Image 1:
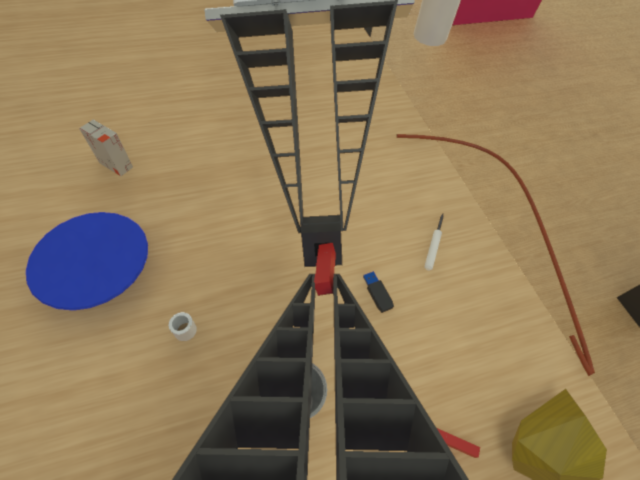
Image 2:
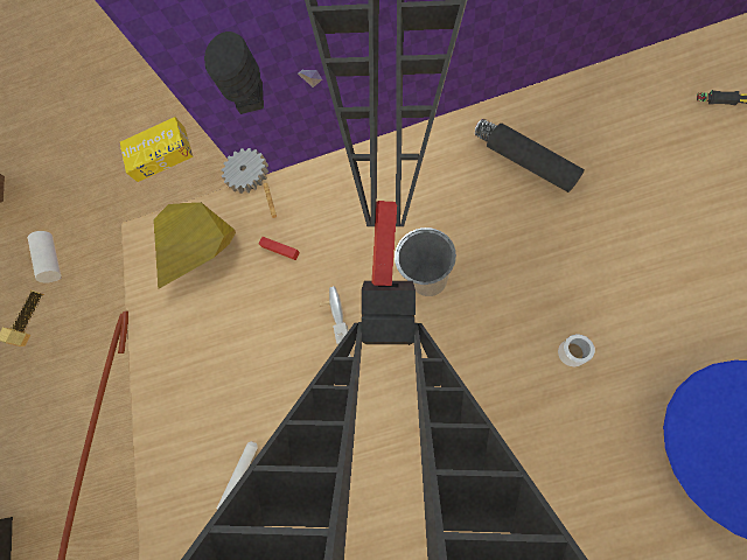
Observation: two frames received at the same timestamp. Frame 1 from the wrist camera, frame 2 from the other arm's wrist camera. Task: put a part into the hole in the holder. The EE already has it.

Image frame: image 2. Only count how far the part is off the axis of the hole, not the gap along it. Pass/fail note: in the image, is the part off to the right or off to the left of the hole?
Off to the left
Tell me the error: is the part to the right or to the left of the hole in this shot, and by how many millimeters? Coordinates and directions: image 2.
To the left, 3.0 millimeters
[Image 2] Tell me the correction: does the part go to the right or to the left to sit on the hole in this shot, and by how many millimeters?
To the right, 3.0 millimeters
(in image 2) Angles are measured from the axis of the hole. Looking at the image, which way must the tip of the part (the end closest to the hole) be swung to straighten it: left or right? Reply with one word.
right
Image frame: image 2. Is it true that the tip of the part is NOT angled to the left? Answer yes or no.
no
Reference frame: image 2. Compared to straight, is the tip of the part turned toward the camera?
Yes
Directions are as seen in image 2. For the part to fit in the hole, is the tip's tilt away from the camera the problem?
No
